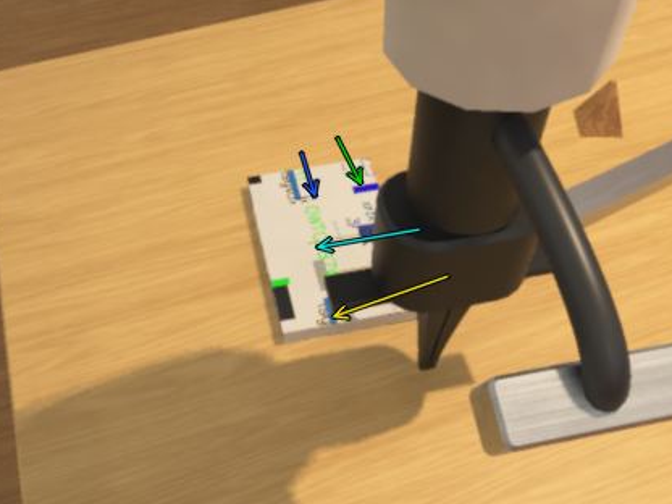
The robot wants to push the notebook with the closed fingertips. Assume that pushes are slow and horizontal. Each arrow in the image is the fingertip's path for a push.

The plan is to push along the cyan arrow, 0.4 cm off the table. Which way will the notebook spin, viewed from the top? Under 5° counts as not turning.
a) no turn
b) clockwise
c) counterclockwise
a
